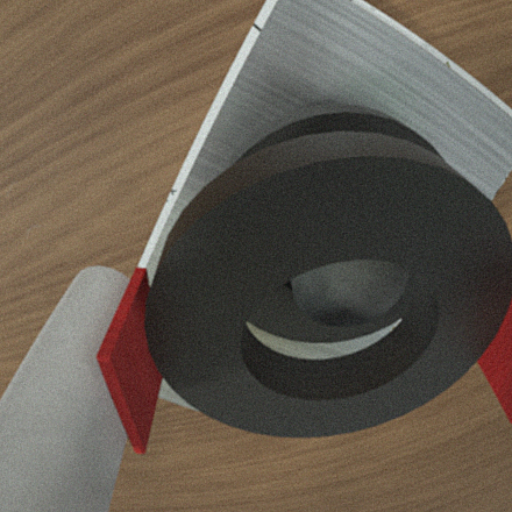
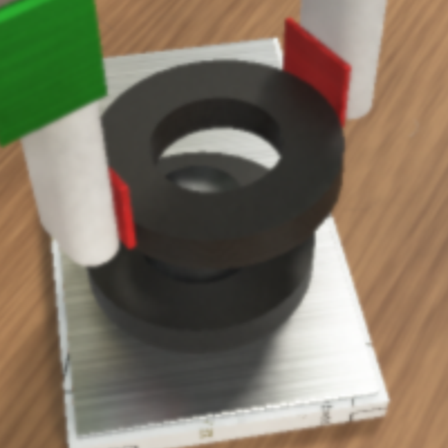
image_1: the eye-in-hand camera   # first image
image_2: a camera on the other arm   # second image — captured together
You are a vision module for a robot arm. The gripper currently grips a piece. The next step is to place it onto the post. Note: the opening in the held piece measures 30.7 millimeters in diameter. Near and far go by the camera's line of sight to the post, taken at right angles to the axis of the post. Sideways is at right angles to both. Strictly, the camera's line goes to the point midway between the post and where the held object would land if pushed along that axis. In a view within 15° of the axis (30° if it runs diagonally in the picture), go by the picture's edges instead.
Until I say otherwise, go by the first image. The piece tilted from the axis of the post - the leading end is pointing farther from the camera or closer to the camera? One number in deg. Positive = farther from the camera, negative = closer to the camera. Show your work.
Leading end at (332, 300)
10 mm back along its center line: (343, 342)
If it were straight, that would be at (342, 341)
The difference has a component of 2.0 px farther from the camera
At about 4.48 px/mm, that's 2.0 / 4.48 = 0.4 mm
Its back end leans asin(0.4 / 10) = 2° that way, so its leading end points closer to the camera
=> -2
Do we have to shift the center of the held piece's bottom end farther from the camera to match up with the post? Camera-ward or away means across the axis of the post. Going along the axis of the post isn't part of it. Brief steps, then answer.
The first image: leading end at (332, 300), post at (352, 282)
The second image: leading end at (218, 173), post at (197, 199)
Let g be the gap along the axis, d the offset away from the first image's camera, and s the offset to the right in the first image
s ≈ -4.4 mm
In the first image it looks 1.7 mm out along the axis: 0.62 g + 0.78 d + 0.04 s = 1.7
In the second image it looks 5.2 mm across the axis (right is positive): -0.81 d - 0.59 s = 5.2
Solving: g = 7.1 mm, d = -3.2 mm
=> yes
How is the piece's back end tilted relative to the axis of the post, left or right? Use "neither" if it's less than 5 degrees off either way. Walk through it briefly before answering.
Leading end at (332, 300)
10 mm back along its center line: (343, 342)
If it were straight, that would be at (342, 341)
The difference has a component of 0.6 px right
At about 6.71 px/mm, that's 0.6 / 6.71 = 0.1 mm
Its back end leans asin(0.1 / 10) = 1° that way, so its leading end points left
=> neither
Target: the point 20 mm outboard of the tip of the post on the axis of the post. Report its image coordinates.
(378, 359)
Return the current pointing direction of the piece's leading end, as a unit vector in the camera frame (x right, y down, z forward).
[-0.02, -0.41, 0.91]
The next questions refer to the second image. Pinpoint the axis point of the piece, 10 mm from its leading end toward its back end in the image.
(215, 142)
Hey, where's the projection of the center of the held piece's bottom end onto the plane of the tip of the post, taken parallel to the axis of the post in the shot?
(218, 193)
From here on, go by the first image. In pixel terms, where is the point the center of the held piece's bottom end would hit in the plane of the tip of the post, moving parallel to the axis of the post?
(325, 276)
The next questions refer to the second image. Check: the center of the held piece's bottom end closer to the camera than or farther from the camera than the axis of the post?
farther
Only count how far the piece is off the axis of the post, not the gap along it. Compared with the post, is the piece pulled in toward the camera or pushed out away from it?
Pushed out
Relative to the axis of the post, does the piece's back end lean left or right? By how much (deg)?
left, 2 degrees
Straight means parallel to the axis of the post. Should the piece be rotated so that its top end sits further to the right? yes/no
yes
